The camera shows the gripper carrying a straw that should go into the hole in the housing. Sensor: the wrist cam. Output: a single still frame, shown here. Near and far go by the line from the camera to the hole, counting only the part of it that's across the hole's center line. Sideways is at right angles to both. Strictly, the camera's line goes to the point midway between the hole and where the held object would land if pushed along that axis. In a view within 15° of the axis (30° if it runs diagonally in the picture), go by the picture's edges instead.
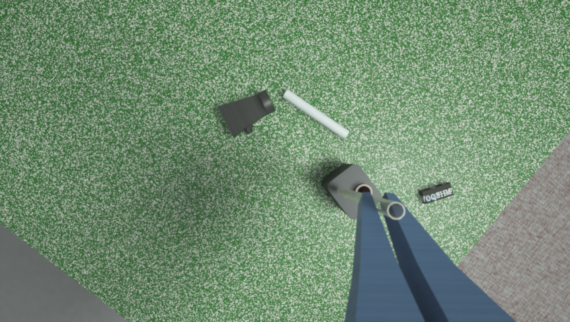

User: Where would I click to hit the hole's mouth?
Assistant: (364, 192)

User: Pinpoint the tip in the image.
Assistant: (340, 191)

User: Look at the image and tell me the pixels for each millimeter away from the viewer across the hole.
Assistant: 0.9

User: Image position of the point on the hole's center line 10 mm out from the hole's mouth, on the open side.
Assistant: (367, 194)

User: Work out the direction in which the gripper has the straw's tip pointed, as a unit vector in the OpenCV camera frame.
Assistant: [0.07, 0.06, 1.00]

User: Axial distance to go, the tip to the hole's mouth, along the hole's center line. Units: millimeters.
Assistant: Hard to tell at this size: roughly 0 to 22 mm. A closer look would help.

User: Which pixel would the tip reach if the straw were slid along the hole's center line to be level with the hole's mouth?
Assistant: (340, 190)

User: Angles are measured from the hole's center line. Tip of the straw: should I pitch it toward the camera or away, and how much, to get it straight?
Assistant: Toward, 6.6°

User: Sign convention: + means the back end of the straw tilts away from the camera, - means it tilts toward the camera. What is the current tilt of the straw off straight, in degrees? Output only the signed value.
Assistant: -6.6

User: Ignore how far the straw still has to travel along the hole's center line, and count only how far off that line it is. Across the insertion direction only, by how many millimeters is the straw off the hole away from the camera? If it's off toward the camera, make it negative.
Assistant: -24.9 mm

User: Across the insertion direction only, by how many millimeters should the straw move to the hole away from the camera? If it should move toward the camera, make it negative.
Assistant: +24.9 mm
